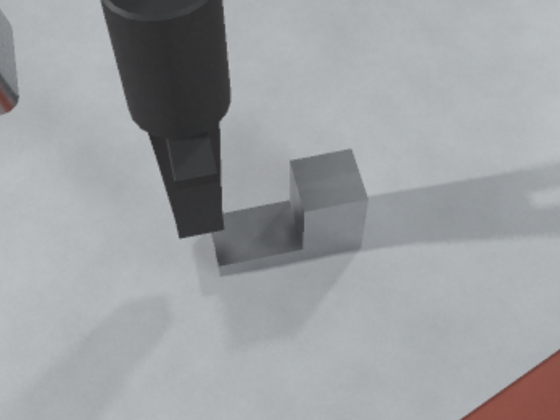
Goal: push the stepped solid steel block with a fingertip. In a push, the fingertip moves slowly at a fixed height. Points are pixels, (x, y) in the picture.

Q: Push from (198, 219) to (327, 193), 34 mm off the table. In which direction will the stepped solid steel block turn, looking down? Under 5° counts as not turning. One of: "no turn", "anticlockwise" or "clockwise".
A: no turn
